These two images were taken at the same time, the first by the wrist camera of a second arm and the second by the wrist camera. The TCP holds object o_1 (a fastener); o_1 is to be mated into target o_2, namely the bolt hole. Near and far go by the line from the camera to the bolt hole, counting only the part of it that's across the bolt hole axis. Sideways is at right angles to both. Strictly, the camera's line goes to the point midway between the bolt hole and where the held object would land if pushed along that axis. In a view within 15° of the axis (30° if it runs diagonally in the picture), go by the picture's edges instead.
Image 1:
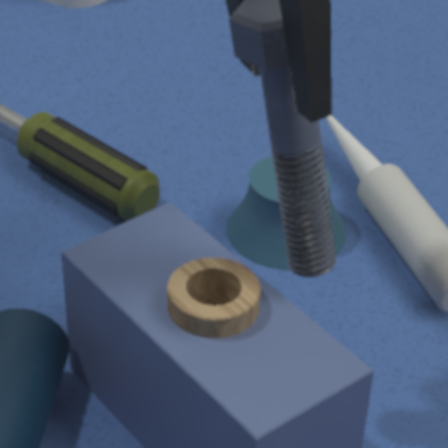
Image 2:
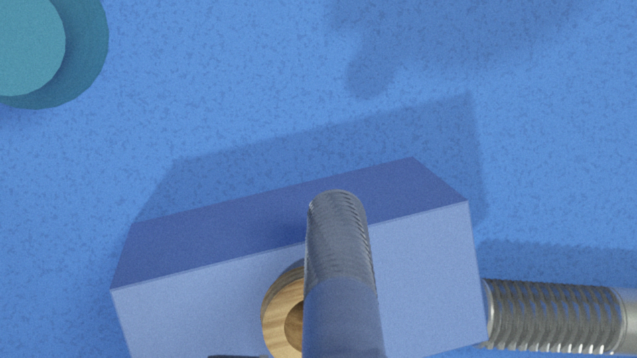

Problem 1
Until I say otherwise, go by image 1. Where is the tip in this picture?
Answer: (312,264)

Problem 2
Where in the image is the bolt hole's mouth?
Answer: (213,286)

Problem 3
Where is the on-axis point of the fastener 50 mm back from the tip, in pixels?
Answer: (288,83)

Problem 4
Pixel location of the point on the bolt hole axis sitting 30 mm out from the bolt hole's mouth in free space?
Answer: (216,187)

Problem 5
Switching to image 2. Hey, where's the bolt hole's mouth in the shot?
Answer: (315,325)

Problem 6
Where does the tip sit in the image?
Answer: (336,214)

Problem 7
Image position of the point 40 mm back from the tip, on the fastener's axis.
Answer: (342,328)

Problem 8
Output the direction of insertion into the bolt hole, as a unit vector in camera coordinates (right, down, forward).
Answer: [-0.15, -0.26, 0.95]

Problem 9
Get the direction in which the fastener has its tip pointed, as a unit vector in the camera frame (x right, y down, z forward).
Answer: [0.00, -0.37, 0.93]

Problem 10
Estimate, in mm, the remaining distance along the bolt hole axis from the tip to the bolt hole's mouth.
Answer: 1 mm

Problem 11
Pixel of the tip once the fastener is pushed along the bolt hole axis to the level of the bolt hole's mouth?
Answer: (335,212)

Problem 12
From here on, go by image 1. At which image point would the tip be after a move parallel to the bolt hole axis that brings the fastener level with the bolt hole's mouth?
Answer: (311,267)

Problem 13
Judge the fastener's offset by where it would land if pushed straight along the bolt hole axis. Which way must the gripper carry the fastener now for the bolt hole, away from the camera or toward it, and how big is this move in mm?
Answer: Toward the camera, 9 mm.

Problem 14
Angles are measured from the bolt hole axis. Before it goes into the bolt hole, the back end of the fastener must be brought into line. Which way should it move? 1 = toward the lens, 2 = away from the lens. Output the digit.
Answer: 1

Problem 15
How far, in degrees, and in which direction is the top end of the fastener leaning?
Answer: 10° to the left

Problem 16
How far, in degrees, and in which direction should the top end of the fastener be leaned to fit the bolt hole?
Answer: 10° to the right

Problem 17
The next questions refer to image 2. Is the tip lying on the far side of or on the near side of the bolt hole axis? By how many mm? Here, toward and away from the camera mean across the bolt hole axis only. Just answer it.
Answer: near side, 22 mm

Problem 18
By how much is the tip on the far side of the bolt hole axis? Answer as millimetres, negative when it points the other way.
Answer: -22

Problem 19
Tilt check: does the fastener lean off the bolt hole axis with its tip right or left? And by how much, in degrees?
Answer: right, 11 deg
